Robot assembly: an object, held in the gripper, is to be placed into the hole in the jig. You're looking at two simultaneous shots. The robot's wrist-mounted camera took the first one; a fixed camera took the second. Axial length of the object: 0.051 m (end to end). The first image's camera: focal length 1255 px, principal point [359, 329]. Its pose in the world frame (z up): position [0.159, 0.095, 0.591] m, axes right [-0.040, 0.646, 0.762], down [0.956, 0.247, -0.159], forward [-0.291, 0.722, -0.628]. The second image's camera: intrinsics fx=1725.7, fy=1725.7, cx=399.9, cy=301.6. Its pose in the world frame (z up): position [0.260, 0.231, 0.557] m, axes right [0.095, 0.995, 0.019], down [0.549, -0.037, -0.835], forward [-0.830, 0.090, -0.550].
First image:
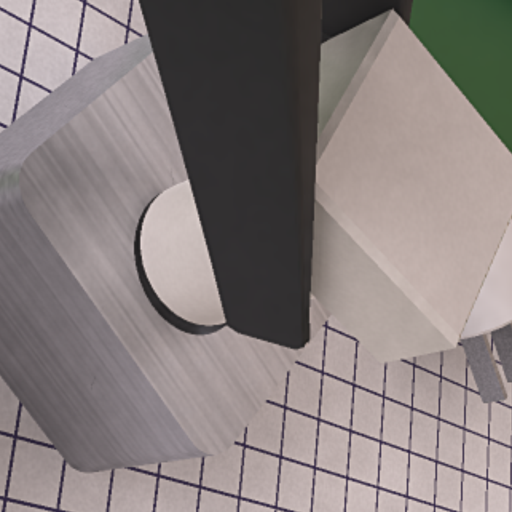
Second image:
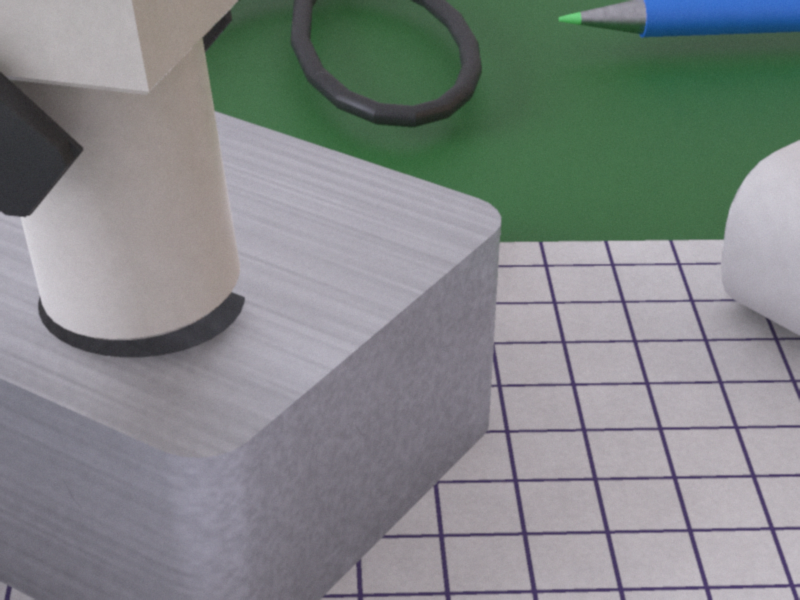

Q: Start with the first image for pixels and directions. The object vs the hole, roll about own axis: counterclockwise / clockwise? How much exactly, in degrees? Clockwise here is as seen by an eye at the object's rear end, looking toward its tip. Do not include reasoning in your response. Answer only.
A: Counterclockwise, 12°

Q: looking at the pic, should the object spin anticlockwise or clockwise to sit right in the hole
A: clockwise
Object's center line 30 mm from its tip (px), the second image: [93, 52]
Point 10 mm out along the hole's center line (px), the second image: [136, 224]
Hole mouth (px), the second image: [142, 298]
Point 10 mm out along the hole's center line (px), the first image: [236, 249]
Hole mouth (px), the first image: [192, 261]
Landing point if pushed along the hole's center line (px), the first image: [192, 256]
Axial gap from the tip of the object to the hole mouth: 1.3 mm
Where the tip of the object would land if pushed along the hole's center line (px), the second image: [142, 294]
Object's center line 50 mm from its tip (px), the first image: [426, 176]

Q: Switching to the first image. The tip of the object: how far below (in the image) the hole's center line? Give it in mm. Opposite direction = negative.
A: -0.7

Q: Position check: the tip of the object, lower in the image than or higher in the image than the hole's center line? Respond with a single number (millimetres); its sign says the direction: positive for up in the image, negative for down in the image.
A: 0.7
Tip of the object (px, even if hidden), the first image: [198, 255]

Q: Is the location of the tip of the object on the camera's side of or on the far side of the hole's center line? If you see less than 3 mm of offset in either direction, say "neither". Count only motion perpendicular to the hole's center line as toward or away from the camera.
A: neither
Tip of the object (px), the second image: [142, 284]

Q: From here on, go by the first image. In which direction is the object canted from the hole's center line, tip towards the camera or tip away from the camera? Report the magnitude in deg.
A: Away, 6°

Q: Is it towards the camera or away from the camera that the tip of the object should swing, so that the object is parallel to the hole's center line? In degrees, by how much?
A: Towards, 6°

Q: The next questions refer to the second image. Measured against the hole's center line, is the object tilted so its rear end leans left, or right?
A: Left

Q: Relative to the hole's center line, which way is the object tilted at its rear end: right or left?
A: Left
